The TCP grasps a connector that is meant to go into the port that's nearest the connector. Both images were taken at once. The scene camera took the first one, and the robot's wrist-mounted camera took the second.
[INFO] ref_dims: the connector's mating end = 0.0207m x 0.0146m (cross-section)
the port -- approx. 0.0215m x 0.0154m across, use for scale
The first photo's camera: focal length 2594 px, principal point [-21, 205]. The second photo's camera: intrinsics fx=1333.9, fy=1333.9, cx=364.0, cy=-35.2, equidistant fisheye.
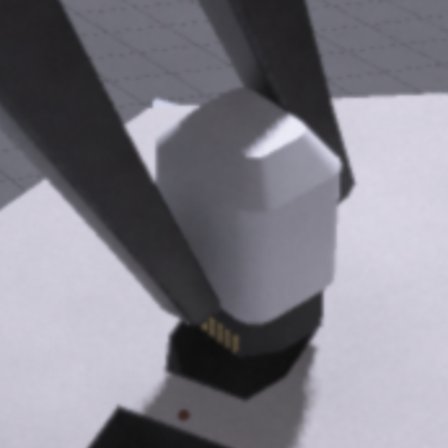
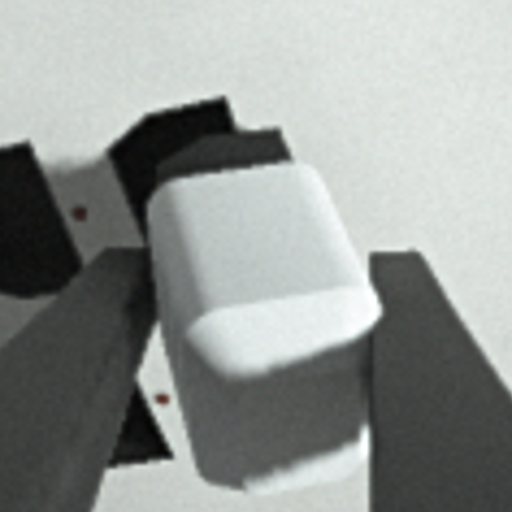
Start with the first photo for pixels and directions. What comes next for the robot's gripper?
Swing the connector's tail end 16 degrees left and 5 degrees closer to the camera, pivoting on its tip. Twist it 15 degrees counterclockwise, as seen from its tail end. Move the connector 3.6 mm left and 2.1 mm closer to the camera. Then push it straight in.
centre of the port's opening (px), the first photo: [232, 348]
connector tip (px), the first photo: [243, 314]
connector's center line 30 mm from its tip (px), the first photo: [246, 165]
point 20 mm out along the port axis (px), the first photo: [201, 268]
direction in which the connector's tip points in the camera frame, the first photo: [0.05, 0.78, 0.63]
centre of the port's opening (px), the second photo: [189, 189]
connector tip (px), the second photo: [220, 207]
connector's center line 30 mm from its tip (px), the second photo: [280, 377]
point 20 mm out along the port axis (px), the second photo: [169, 287]
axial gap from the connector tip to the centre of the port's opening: 4.3 mm
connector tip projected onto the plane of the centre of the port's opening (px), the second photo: [223, 187]
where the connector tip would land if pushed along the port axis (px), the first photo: [249, 330]
